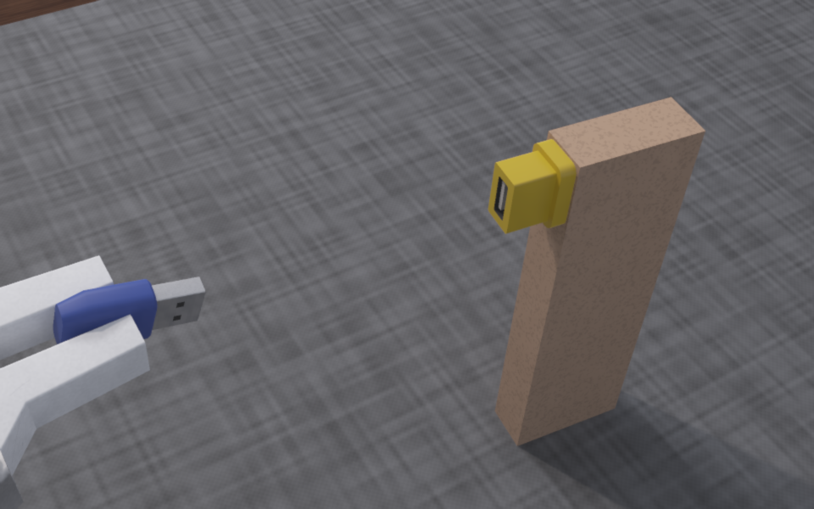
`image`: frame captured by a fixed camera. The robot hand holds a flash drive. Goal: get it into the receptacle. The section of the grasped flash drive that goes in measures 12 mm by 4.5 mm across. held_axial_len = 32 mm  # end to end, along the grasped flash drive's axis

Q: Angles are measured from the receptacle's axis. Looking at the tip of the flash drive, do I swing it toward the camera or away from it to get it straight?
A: Toward
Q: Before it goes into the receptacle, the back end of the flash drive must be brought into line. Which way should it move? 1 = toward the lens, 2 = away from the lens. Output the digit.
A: 2
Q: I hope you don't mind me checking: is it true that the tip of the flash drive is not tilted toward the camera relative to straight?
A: Yes
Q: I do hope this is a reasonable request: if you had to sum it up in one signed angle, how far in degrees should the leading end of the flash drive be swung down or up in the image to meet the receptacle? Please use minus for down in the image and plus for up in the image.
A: +5°
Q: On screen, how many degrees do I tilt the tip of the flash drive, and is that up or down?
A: 5°, up
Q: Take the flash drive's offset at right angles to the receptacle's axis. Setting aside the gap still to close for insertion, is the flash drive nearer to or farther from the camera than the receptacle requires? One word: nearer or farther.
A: nearer
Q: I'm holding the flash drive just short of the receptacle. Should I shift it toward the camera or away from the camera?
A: I should shift it away from the camera.
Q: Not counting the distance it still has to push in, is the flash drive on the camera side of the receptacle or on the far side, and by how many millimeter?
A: On the camera side, 11.2 mm.
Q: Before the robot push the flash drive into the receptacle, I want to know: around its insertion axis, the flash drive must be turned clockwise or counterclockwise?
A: Counterclockwise
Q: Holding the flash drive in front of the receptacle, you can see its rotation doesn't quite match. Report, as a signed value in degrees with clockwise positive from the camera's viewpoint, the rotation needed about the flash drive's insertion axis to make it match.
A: -10 degrees
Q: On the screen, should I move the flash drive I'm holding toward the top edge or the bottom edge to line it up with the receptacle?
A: top
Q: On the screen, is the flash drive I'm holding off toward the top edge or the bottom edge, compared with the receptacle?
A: bottom
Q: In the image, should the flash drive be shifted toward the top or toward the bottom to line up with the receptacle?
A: Toward the top
